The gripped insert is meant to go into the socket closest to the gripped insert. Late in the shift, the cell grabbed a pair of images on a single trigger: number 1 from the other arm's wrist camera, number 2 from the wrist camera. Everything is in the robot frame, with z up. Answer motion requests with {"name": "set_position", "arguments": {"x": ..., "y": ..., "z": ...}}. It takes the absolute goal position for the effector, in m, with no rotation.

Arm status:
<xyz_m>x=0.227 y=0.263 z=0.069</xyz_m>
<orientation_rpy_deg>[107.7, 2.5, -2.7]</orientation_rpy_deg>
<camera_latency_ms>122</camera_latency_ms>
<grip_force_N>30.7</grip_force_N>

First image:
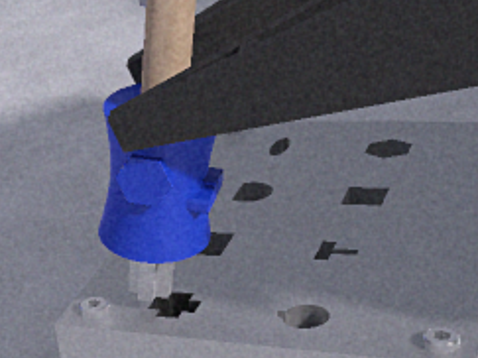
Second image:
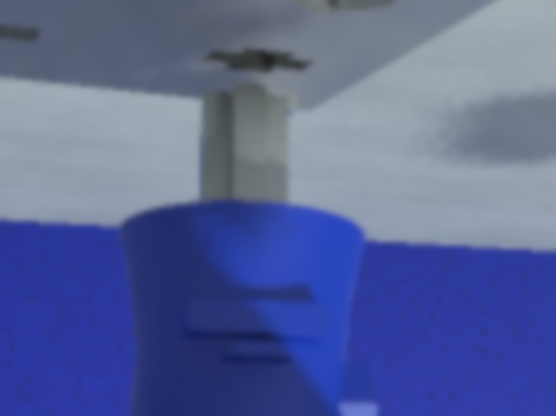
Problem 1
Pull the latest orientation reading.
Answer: [107.7, 2.5, -2.7]
